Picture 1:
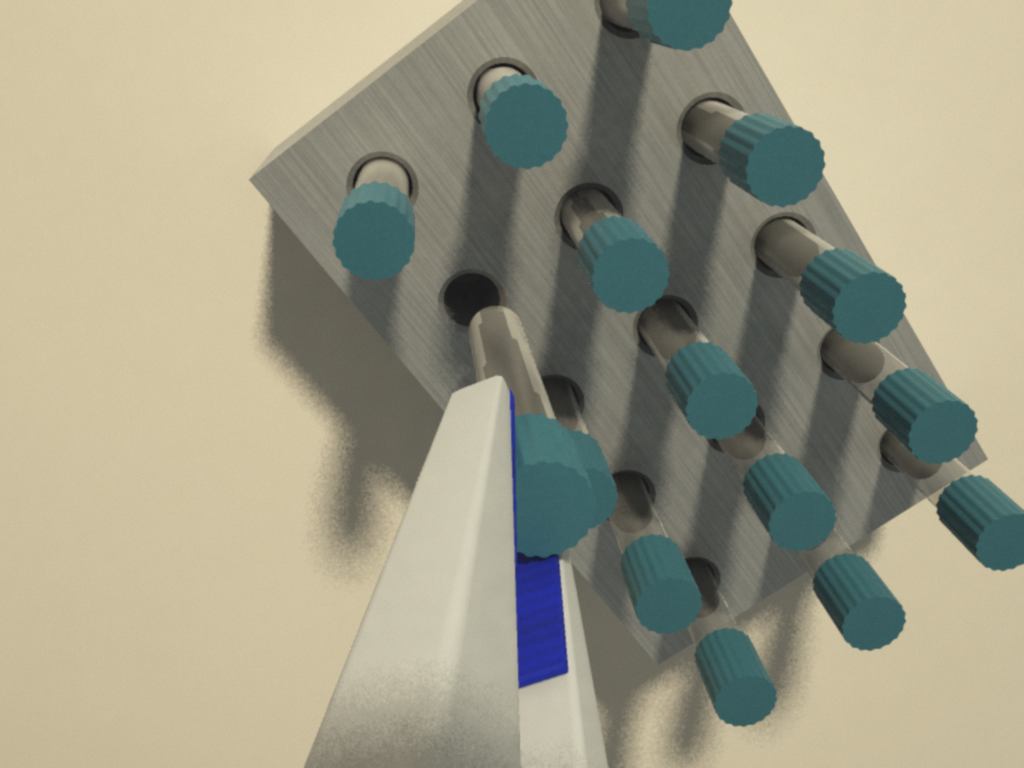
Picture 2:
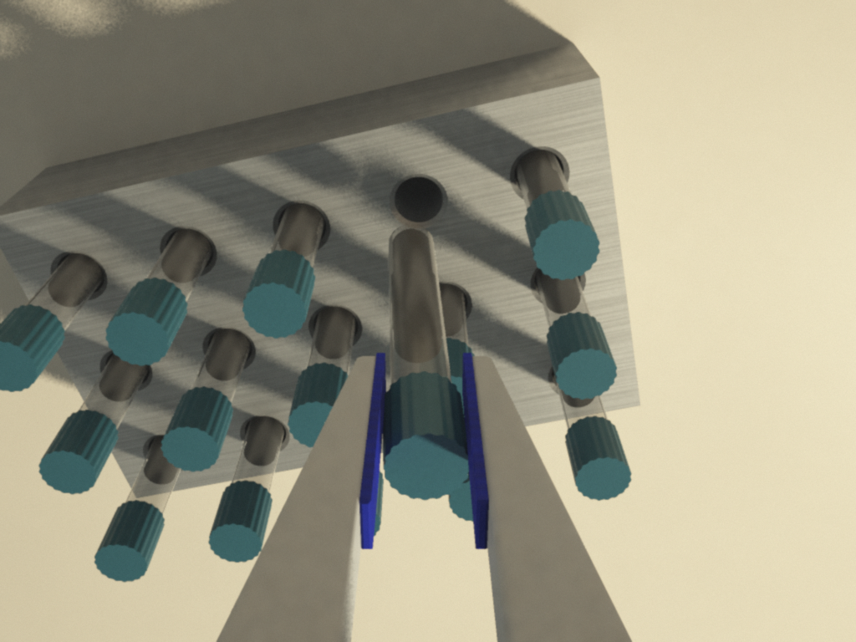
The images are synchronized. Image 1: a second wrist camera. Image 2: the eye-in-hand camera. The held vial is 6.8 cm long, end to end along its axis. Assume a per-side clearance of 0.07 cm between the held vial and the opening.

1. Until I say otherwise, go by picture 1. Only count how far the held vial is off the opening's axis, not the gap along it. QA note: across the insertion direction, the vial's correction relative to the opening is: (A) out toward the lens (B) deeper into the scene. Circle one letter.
A
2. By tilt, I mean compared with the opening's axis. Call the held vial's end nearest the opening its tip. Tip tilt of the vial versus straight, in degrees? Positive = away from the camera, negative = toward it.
+3°
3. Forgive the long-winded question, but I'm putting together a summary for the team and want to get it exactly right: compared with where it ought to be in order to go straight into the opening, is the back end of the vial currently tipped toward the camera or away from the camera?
Toward
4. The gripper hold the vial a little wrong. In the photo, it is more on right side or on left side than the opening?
Right side
